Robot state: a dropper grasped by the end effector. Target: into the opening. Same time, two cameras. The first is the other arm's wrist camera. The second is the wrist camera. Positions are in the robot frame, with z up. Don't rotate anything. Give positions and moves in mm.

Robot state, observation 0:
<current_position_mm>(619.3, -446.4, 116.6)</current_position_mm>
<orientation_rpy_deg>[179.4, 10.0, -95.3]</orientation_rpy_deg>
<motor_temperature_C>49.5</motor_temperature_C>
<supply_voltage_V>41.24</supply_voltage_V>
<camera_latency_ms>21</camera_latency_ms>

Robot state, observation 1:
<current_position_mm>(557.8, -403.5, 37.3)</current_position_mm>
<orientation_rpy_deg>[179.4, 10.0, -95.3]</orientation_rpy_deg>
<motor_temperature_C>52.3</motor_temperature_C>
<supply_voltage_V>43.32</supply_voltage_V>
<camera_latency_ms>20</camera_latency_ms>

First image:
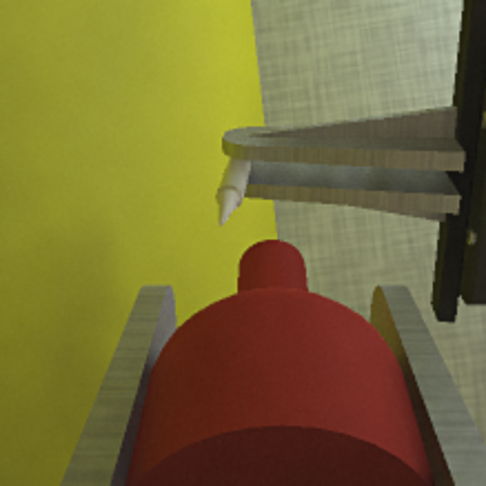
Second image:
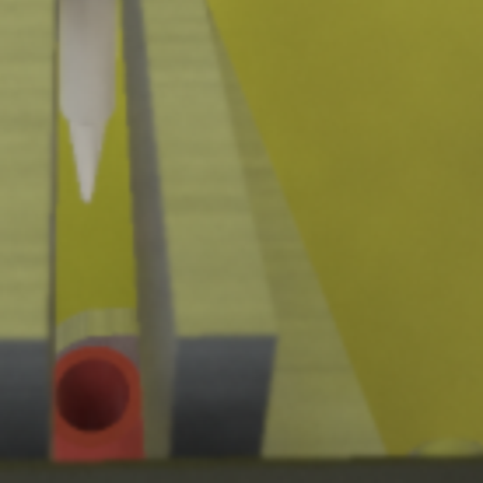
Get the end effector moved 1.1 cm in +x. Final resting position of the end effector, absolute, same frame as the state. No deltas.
(568.8, -403.5, 37.3)

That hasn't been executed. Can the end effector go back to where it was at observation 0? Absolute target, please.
(619.3, -446.4, 116.6)

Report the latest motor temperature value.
52.3 C
